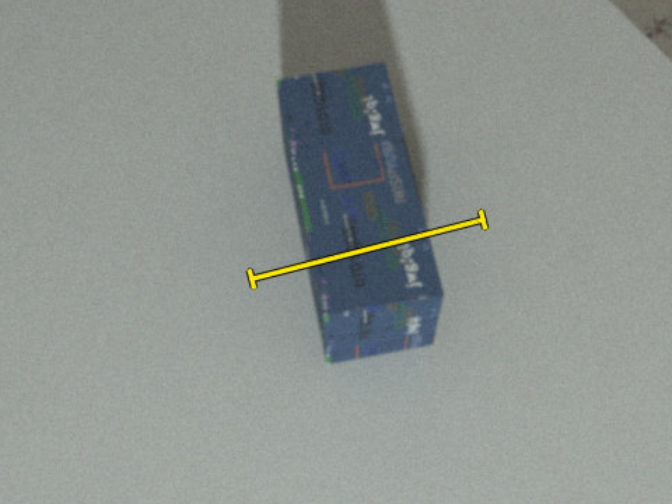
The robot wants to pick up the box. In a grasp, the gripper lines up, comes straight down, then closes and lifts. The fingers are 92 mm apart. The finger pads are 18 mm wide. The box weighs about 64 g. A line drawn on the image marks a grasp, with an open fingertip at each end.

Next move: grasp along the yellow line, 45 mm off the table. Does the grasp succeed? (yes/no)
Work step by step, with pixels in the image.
Open fingertips: (251, 278) and (483, 219)
Way in: clear.
The fingers overlap it by 11 mm from their tips.
Width at the pads: 45 mm
Once gripped, the pads press on it about 5° from head-on.
Weight: about 64 g
Center of mass: (355, 214), 24 mm horizontally from the middle of where it's gripped
The pads can hold that.
Answer: yes
